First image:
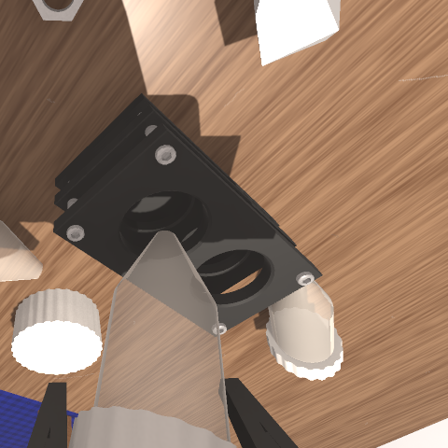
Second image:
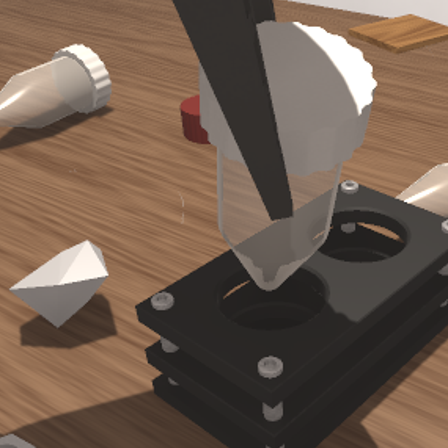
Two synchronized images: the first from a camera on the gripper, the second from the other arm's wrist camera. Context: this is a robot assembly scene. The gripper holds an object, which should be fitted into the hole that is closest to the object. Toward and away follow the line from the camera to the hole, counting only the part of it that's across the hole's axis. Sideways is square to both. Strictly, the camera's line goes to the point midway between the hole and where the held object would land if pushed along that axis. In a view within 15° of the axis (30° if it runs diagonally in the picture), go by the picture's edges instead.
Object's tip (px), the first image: (165, 237)
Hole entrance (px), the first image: (164, 229)
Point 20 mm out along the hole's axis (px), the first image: (183, 274)
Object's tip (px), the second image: (268, 280)
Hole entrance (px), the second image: (271, 292)
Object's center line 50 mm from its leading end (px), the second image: (281, 140)
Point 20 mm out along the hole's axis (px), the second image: (268, 232)
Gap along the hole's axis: 5.1 mm
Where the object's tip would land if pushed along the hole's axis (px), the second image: (269, 294)
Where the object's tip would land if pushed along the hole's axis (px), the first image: (161, 227)
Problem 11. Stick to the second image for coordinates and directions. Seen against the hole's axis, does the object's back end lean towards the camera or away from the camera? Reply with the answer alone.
Towards
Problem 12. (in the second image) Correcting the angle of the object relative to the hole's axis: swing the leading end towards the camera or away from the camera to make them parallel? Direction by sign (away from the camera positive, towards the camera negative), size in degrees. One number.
-17
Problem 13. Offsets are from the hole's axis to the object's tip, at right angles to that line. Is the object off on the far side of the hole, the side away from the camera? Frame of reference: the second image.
No
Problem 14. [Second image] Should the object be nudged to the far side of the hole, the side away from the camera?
Yes
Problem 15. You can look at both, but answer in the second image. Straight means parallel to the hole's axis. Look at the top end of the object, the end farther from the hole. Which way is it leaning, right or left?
Right
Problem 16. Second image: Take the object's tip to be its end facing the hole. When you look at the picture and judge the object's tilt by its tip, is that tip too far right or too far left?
The tip is too far left.
